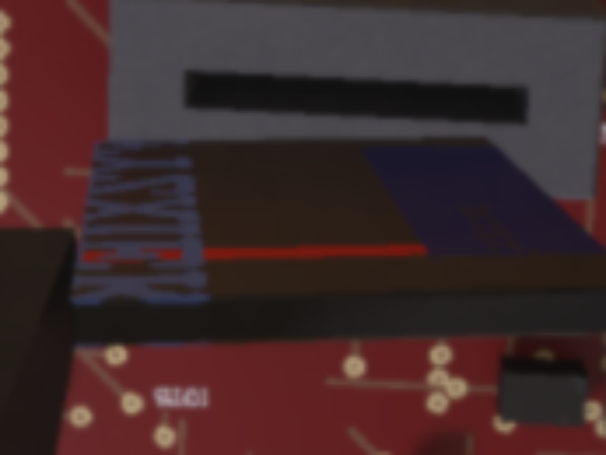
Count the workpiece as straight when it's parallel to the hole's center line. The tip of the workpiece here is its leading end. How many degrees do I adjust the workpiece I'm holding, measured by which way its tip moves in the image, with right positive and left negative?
7.7°
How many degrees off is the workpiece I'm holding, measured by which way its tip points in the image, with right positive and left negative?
-7.7°
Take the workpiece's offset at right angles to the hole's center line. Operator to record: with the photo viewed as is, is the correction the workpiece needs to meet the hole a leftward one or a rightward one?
Rightward
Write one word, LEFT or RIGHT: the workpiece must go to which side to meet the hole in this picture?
RIGHT
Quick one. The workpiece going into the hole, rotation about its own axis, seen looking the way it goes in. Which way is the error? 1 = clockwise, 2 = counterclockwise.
2
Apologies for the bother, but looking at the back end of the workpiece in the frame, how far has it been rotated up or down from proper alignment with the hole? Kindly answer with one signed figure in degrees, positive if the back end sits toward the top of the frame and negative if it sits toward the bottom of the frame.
+3.2°
